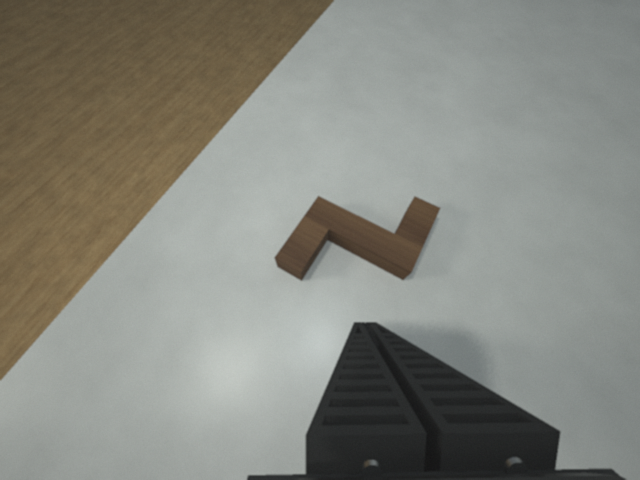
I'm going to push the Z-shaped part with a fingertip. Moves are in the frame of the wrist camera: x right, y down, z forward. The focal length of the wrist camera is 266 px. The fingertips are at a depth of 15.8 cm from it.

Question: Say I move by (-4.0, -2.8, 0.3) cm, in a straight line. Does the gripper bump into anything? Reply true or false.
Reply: false

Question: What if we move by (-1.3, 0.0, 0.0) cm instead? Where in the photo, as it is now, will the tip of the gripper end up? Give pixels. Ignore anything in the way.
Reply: (343, 331)
